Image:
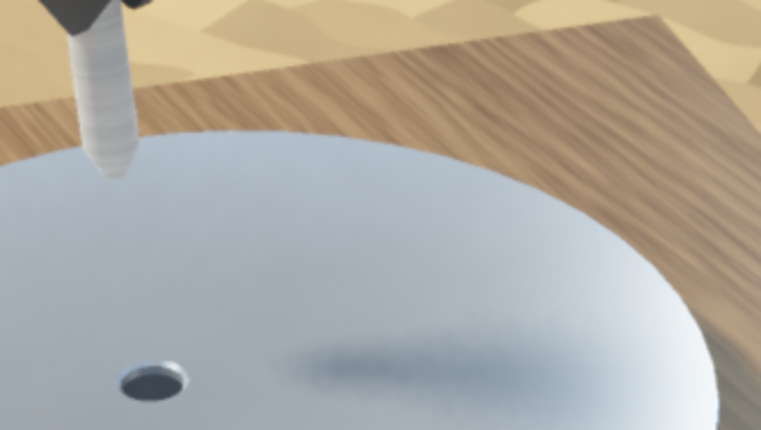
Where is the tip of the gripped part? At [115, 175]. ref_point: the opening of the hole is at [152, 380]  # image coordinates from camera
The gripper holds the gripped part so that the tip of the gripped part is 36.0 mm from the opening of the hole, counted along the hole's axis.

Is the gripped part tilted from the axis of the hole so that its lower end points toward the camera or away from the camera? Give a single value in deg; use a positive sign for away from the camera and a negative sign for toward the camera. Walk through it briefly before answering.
Lower end at [115, 175]
20 mm back along its center line: [99, 59]
If it were straight, that would be at [109, 64]
The difference has a component of 6.1 px away from the camera
At about 3.06 px/mm, that's 6.1 / 3.06 = 2.0 mm
Its rear end leans asin(2.0 / 20) = 6° that way, so its lower end points toward the camera
Final answer: -6
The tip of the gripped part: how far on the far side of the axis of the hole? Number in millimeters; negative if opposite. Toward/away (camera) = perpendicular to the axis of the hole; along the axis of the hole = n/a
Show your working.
Lower end at [115, 175], hole at [152, 380]
Gap along the axis ≈ 36.0 mm
Pushed straight in, it lands at [125, 361]
Its miss has a component of 20.5 px away from the camera
Scale that way ≈ 3.45 px/mm
Offset = 20.5 / 3.45 = 5.9 mm
Final answer: 5.9
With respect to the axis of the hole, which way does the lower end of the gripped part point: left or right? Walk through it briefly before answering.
Lower end at [115, 175]
20 mm back along its center line: [99, 59]
If it were straight, that would be at [109, 64]
The difference has a component of 9.2 px left
At about 6.47 px/mm, that's 9.2 / 6.47 = 1.4 mm
Its rear end leans asin(1.4 / 20) = 4° that way, so its lower end points right
Final answer: Right
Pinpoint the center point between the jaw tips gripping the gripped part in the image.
[89, 1]
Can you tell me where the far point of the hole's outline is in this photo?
[150, 362]
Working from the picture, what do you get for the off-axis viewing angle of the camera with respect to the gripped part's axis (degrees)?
65 deg
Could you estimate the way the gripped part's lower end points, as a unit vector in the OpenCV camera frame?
[0.06, 0.88, 0.46]
